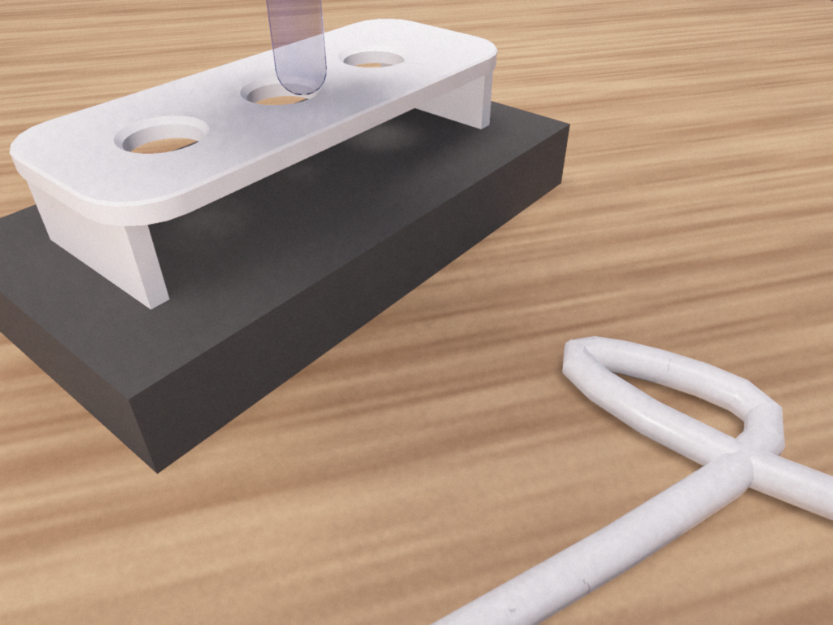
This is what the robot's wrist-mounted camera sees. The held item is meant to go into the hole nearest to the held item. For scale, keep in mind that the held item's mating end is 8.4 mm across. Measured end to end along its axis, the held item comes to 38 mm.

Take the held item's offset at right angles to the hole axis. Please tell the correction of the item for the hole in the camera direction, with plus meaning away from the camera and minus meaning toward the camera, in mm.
+2.7 mm

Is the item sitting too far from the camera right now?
No

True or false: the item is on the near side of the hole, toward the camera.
True

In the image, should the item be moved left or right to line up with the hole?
Left

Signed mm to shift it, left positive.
3.7 mm

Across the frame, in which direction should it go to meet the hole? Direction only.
left
